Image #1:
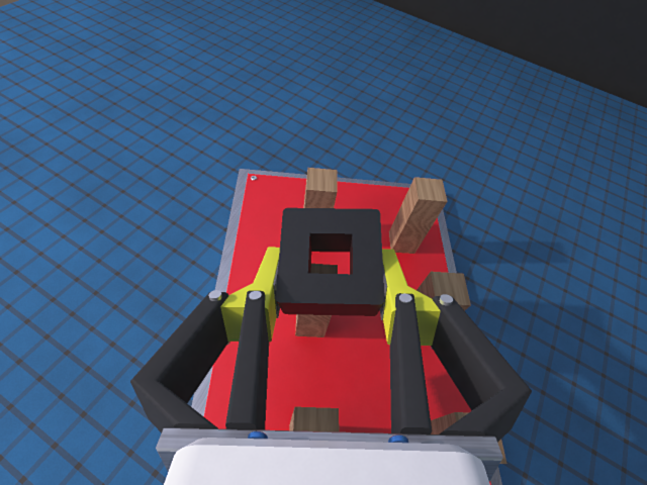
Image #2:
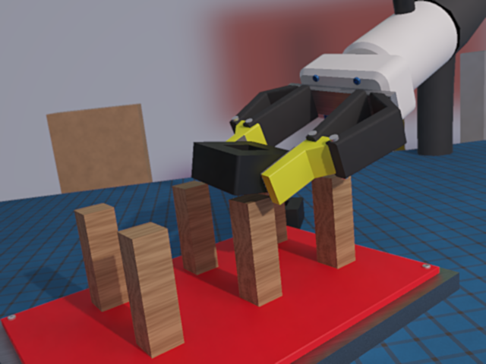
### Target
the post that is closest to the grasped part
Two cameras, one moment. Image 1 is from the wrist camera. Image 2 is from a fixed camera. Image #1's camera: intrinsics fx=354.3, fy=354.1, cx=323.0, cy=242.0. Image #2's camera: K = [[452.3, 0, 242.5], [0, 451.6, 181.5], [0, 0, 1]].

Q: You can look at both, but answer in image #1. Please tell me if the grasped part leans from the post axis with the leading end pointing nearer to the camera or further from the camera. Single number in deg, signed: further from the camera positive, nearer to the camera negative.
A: 10
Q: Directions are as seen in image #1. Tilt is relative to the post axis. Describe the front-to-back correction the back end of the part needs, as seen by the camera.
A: Leaning away from the camera
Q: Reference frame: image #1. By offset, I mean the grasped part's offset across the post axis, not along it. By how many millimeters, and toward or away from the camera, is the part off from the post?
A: 2 mm away from the camera.
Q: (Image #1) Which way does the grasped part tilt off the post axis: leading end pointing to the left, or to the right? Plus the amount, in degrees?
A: right, 5°
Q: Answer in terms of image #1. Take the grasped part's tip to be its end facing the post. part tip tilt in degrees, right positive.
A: 5
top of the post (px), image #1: (319, 279)
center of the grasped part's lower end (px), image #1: (330, 269)
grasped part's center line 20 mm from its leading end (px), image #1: (330, 253)
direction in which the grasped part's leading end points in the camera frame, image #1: [0.01, 0.42, 0.91]
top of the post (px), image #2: (250, 197)
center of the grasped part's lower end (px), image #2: (242, 183)
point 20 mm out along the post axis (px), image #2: (246, 163)
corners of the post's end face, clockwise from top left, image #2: (228, 199), (252, 192), (272, 196), (247, 204)
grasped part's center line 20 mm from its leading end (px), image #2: (245, 148)
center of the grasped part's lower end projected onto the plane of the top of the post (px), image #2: (244, 197)
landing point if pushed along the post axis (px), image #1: (328, 277)
